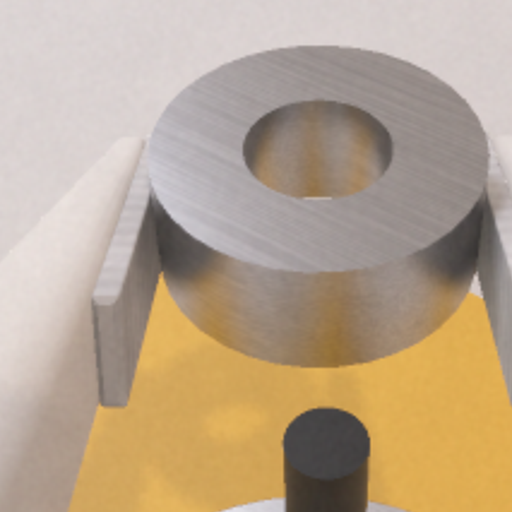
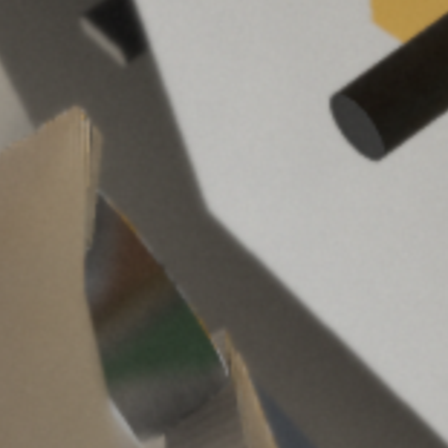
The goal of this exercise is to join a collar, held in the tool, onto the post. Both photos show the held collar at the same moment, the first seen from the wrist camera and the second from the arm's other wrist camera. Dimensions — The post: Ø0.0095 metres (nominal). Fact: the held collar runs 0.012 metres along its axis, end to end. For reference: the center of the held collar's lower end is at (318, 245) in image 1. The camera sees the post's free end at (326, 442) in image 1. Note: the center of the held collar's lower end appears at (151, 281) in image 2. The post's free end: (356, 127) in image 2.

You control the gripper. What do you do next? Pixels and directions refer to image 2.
It's lined up and straight, so push it straight on.
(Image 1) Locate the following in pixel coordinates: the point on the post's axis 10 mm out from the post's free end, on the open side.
(326, 385)
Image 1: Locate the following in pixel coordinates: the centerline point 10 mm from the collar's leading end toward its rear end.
(317, 165)
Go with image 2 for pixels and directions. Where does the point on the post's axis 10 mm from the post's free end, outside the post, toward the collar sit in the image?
(287, 177)
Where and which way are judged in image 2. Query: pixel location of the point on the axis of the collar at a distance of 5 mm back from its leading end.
(115, 307)
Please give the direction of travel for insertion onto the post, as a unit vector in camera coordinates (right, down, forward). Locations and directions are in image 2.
[0.81, -0.58, 0.10]
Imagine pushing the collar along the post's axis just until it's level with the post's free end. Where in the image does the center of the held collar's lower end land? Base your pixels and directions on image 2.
(355, 133)
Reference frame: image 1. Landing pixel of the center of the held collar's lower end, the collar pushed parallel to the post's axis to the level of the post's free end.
(318, 435)
